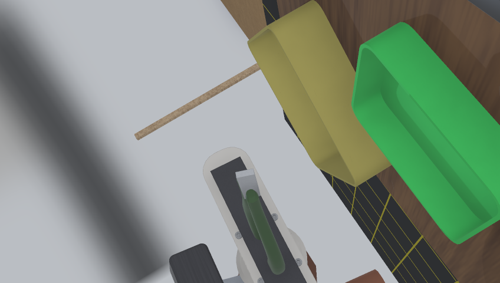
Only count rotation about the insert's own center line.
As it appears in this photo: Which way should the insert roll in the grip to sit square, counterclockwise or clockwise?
counterclockwise
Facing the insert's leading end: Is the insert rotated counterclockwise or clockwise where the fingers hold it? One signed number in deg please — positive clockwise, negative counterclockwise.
16
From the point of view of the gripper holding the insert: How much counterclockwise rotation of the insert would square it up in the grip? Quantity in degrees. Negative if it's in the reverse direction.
-16
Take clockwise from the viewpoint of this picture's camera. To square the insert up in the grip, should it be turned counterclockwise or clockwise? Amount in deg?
16° counterclockwise
